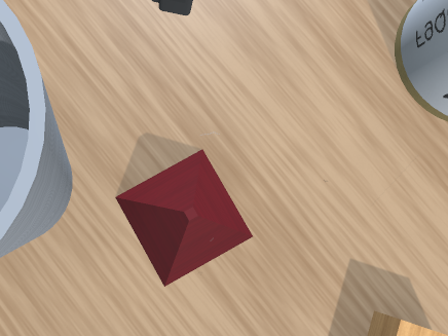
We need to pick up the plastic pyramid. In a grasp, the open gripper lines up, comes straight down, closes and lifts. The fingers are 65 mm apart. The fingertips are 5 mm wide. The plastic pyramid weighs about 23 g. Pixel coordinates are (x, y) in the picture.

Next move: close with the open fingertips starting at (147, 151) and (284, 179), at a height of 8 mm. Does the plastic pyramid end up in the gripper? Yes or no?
No
